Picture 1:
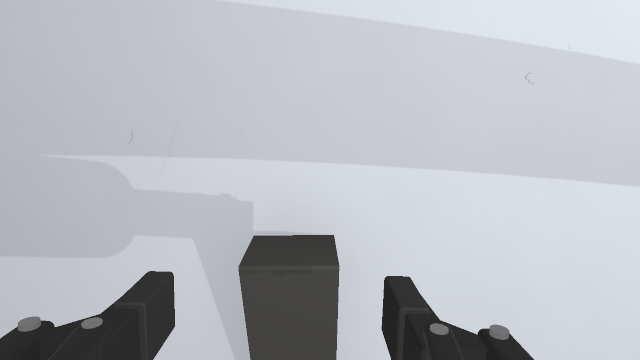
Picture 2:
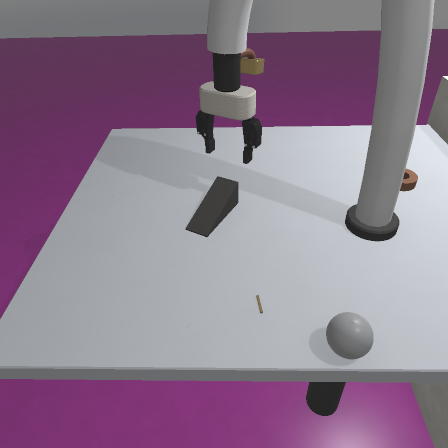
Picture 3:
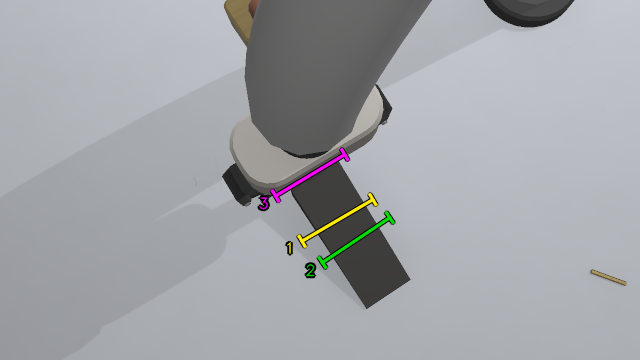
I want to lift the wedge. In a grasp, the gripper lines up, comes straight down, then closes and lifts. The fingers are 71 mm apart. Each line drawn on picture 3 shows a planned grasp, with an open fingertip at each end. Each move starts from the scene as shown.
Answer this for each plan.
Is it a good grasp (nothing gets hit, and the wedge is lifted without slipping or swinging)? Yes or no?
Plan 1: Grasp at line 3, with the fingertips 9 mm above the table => Yes
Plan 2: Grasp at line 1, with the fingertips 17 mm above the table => Yes
